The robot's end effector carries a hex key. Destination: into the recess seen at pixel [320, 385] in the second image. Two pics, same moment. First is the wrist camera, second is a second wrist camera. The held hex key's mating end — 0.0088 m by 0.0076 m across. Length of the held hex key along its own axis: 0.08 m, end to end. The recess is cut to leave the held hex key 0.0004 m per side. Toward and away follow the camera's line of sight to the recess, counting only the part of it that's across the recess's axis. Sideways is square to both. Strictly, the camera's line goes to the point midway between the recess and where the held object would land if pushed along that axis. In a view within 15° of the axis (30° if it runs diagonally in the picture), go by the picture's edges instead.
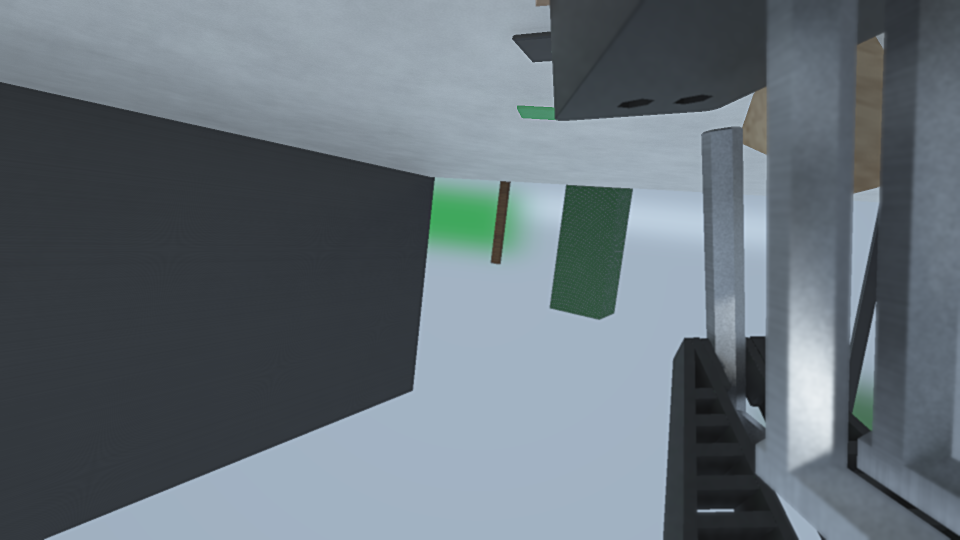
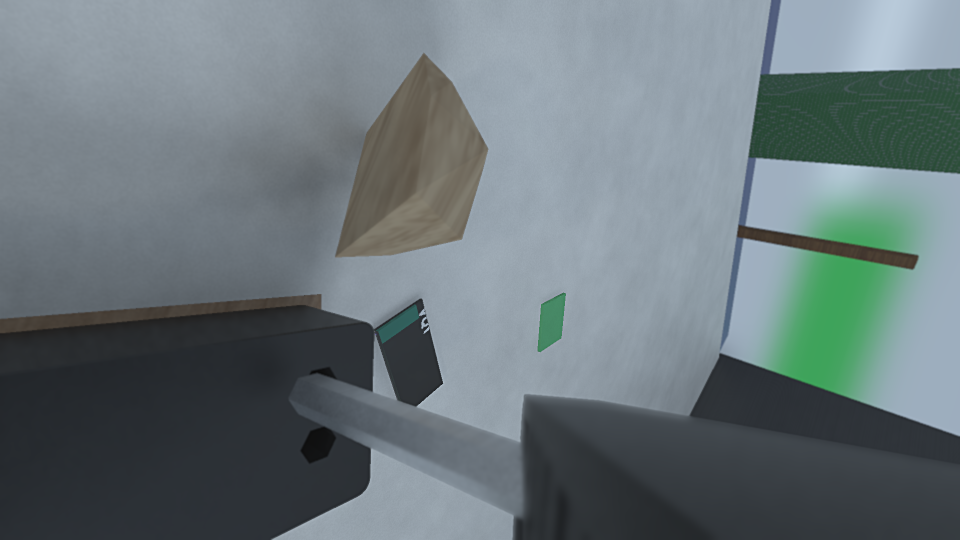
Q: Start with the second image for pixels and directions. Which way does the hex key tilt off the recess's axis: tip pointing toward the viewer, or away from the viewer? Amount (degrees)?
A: Toward, 1°
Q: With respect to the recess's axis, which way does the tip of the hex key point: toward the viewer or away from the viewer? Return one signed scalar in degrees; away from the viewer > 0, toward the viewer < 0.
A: -1
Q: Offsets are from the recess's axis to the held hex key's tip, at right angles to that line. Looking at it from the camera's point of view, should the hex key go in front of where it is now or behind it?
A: behind
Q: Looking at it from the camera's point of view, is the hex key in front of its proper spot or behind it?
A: front
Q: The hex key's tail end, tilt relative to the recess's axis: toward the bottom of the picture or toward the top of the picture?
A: Up
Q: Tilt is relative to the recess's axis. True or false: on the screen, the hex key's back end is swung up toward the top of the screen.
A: True
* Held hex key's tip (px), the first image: [721, 129]
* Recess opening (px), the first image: [692, 99]
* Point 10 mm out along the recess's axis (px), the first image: [693, 138]
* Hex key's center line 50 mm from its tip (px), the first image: [725, 325]
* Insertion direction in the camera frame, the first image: [-0.06, -0.99, -0.10]
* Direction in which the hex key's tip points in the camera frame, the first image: [-0.11, -0.98, -0.15]
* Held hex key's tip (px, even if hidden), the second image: [306, 392]
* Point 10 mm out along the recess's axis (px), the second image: [342, 396]
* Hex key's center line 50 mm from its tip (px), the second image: [492, 467]
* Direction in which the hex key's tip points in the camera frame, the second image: [-0.79, -0.02, 0.62]
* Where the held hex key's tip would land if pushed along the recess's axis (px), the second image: [286, 381]
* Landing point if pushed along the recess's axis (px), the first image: [721, 89]
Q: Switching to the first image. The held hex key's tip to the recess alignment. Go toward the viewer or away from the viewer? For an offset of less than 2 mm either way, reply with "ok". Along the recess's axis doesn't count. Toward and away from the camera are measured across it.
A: Away
